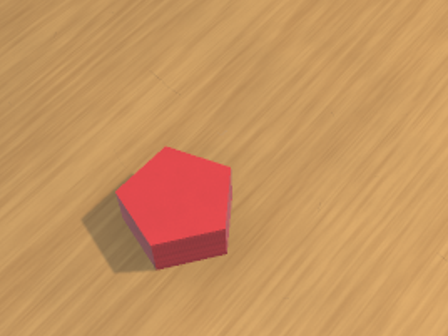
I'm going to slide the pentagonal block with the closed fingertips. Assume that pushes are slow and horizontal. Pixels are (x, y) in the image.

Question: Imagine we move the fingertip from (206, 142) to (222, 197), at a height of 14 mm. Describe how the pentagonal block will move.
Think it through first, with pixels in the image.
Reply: In the image, it goes mostly down.
The center of mass is at (179, 208).
The push's line passes right of the center of mass.
Pushing down, right of the center of mass, turns it clockwise.
Answer: It slides, and turns clockwise by about 25° (seen from above).
